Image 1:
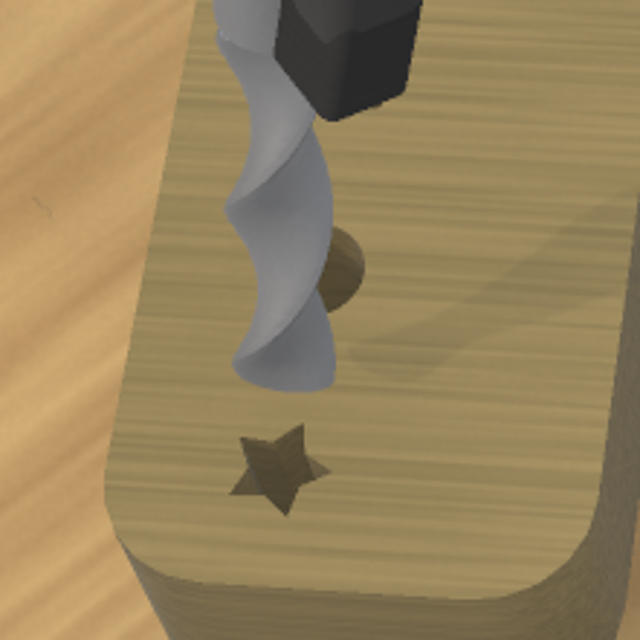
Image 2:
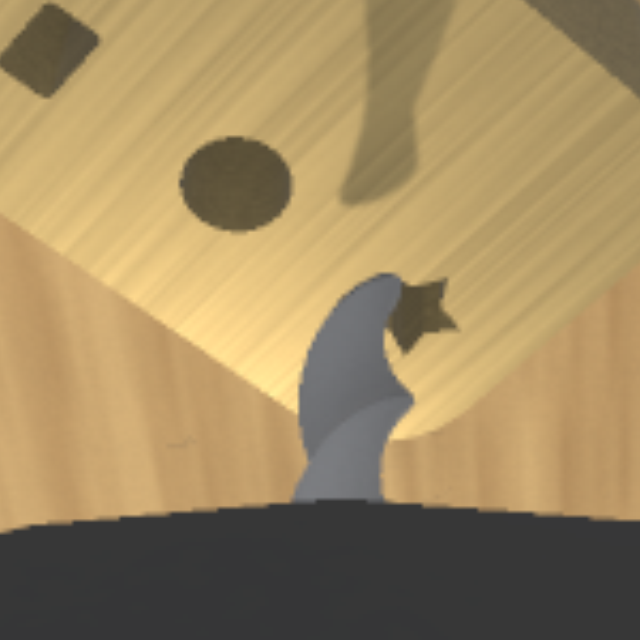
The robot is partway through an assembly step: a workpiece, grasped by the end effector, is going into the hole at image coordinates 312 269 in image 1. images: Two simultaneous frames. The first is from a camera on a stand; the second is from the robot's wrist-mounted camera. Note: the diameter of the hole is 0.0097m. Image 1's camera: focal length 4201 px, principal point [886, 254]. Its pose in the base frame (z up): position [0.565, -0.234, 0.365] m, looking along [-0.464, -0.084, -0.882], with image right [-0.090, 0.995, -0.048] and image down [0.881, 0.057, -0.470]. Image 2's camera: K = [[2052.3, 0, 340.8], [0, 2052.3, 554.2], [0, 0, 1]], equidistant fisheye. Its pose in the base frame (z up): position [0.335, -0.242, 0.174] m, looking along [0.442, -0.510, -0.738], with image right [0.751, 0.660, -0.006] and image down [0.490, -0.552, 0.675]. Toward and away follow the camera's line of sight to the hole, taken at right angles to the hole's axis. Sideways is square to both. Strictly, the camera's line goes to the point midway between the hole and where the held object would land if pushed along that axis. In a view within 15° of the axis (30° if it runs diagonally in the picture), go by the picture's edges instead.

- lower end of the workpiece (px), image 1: [283, 372]
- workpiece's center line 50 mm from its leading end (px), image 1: [272, 21]
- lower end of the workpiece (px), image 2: [361, 310]
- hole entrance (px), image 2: [236, 185]
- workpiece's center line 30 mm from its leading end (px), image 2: [352, 479]
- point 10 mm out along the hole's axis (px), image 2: [230, 249]
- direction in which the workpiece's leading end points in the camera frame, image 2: [0.03, -0.52, 0.86]
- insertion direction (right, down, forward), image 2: [0.01, -0.67, 0.74]
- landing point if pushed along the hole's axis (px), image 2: [361, 267]
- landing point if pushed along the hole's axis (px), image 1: [296, 404]
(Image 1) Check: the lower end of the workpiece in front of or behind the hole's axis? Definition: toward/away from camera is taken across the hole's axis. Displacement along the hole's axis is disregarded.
in front
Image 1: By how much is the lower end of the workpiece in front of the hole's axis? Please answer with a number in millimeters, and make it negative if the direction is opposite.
12.6
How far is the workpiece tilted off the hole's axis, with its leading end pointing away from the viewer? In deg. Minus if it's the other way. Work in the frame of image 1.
-4
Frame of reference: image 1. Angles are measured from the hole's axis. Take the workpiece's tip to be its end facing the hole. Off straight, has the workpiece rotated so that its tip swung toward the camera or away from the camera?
Toward the camera
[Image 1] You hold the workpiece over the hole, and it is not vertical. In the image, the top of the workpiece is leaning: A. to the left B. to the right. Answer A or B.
B
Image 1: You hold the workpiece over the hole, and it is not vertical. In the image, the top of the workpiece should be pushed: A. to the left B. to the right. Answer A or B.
A
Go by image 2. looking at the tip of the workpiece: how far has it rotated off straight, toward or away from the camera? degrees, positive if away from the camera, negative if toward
+11°
